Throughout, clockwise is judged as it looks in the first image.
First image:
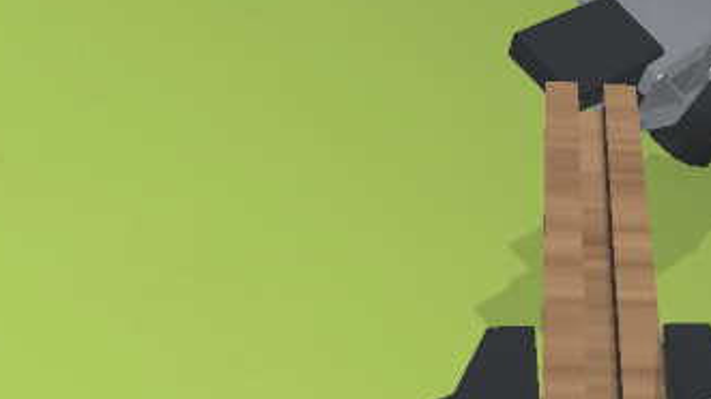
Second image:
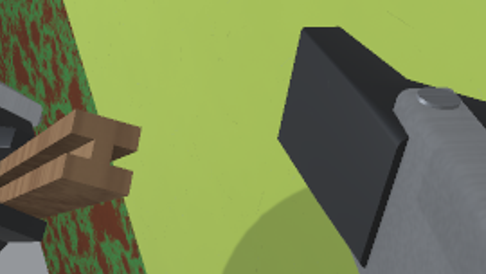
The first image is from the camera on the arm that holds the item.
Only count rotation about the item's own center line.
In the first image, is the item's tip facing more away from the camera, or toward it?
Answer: Away

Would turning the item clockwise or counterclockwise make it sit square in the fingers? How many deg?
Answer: 4° counterclockwise
